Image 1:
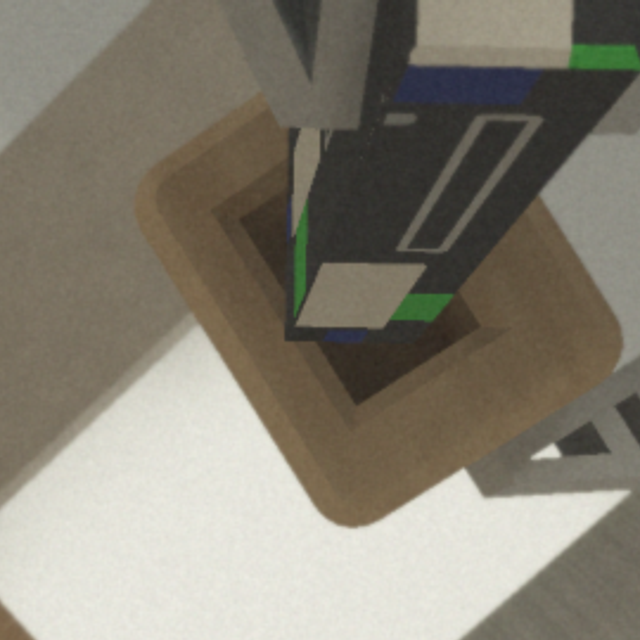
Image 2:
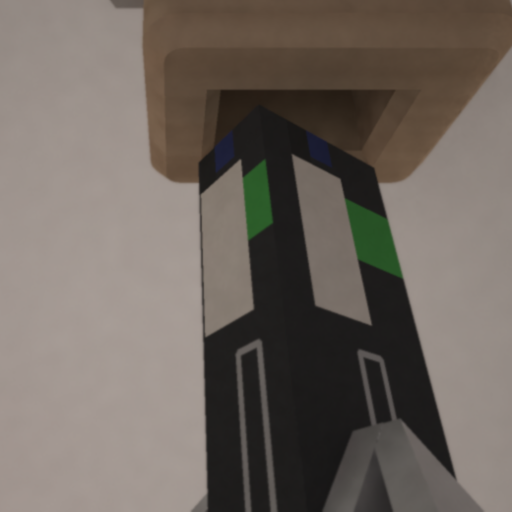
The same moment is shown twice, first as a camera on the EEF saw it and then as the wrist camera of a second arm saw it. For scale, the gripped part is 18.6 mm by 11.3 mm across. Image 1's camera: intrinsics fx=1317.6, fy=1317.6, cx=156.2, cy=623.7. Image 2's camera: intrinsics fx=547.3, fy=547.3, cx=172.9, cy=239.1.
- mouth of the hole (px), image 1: [359, 268]
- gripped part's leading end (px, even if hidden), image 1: [349, 238]
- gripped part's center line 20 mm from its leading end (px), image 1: [390, 152]
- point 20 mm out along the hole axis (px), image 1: [362, 218]
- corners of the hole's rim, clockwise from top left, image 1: [237, 215], [361, 130], [483, 323], [356, 404]
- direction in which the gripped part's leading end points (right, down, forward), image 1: [0.00, 0.02, 1.00]
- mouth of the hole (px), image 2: [298, 133]
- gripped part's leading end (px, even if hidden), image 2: [286, 161]
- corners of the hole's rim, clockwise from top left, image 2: [221, 99], [399, 99], [363, 161], [213, 161]
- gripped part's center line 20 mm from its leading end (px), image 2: [307, 307]
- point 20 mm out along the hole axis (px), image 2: [315, 282]
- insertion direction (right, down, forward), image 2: [0.00, -0.91, 0.41]
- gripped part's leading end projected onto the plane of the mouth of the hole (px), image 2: [283, 132]
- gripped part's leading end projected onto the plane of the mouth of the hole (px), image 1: [349, 249]
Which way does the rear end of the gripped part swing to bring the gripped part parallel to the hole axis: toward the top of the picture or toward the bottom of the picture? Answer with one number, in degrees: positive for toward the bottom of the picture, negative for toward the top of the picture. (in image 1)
5
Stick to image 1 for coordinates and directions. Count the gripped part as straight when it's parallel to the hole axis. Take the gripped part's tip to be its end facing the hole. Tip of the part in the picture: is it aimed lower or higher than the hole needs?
lower
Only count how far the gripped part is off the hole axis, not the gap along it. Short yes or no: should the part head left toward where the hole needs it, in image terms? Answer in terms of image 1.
No
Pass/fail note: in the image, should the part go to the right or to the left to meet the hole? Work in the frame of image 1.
To the right
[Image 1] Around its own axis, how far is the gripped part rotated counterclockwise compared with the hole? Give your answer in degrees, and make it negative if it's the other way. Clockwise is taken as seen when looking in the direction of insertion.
-33
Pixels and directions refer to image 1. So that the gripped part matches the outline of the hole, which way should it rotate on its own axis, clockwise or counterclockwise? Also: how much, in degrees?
33 deg counterclockwise
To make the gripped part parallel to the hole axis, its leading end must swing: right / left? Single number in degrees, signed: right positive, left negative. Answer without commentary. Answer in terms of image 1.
8
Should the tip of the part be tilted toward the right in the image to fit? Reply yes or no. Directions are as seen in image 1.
yes
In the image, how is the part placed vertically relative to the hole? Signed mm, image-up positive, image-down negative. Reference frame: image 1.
+2 mm
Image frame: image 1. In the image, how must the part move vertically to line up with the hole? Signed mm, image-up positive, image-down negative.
-2 mm
